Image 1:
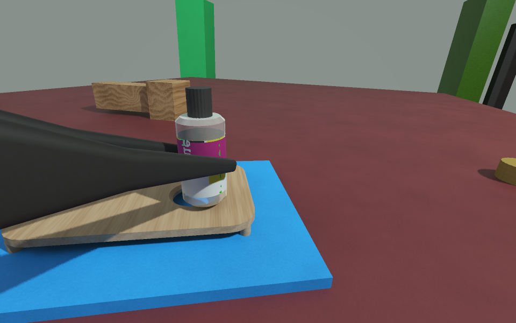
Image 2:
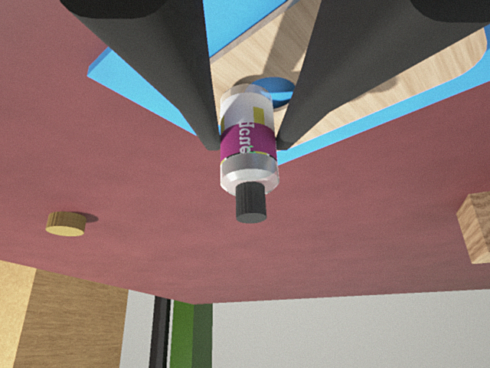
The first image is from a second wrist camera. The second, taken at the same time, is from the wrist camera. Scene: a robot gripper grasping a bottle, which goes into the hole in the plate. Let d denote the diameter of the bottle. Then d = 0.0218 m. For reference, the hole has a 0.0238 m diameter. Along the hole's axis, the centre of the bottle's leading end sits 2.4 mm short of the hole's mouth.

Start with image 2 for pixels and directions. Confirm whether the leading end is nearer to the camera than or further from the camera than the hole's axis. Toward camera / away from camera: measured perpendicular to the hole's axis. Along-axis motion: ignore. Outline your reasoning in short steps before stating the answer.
Image 2: leading end at (246, 98), hole at (270, 99)
Image 1: leading end at (205, 197), hole at (195, 192)
Let g be the gap along the axis, d the offset away from image 2's camera, and s the offset to the right in image 2
s ≈ -10.5 mm
In image 2 it looks -1.2 mm out along the axis: 0.78 g + 0.63 d + 0.03 s = -1.2
In image 1 it looks 4.9 mm across the axis (right is positive): 0.67 d - 0.74 s = 4.9
Solving: g = 2.3 mm, d = -4.3 mm
Final answer: Nearer
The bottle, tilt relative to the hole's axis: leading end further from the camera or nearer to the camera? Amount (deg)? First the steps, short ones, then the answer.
Leading end at (246, 98)
50 mm back along its center line: (251, 208)
If it were straight, that would be at (249, 209)
The difference has a component of 0.6 px nearer to the camera
At about 1.0 px/mm, that's 0.6 / 1.0 = 0.6 mm
Its back end leans asin(0.6 / 50) = 1° that way, so its leading end points further from the camera
Final answer: Further, 1°
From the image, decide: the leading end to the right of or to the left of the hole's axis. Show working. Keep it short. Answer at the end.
Leading end at (246, 98), hole at (270, 99)
Gap along the axis ≈ 2.4 mm
Pushed straight in, it lands at (245, 94)
Its miss has a component of 24.4 px to the left
Scale that way ≈ 2.31 px/mm
Offset = 24.4 / 2.31 = 10.6 mm
Final answer: Left
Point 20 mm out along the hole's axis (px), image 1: (193, 158)
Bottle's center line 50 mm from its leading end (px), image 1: (198, 96)
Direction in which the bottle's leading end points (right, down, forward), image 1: [-0.02, 0.93, 0.38]
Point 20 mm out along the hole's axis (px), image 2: (273, 137)
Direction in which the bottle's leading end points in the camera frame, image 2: [-0.03, -0.90, 0.44]
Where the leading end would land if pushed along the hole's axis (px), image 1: (205, 201)
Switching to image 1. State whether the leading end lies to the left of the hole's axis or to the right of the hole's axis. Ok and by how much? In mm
Right, 5.1 mm
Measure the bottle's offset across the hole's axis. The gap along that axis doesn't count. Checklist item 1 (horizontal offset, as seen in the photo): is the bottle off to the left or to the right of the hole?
Right
